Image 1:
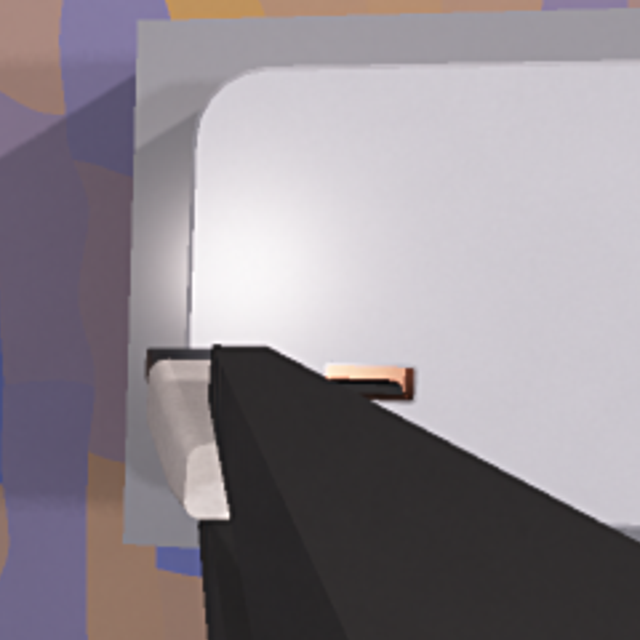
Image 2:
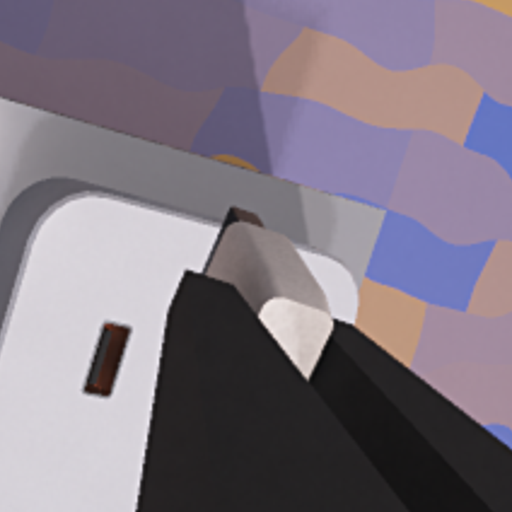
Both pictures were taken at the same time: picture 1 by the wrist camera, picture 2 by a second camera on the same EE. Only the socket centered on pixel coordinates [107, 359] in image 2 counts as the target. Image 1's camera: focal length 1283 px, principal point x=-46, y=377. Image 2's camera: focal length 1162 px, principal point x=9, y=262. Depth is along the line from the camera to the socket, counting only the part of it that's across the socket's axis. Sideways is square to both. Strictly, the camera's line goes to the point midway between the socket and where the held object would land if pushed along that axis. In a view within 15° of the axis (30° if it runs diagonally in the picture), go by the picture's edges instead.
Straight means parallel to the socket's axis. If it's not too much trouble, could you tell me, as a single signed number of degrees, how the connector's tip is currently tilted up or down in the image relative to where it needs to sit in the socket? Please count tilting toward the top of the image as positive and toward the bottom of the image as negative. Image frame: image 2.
+16°
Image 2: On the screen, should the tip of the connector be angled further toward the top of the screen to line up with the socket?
No
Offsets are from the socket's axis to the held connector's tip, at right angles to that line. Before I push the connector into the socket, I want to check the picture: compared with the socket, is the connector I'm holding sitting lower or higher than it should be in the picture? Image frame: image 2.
higher
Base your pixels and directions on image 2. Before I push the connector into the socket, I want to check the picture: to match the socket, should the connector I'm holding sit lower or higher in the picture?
lower
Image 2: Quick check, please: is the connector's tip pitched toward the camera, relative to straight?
No
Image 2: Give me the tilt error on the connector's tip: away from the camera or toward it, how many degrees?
Away from the camera, 12°
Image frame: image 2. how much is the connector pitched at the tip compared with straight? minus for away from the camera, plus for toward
-12°
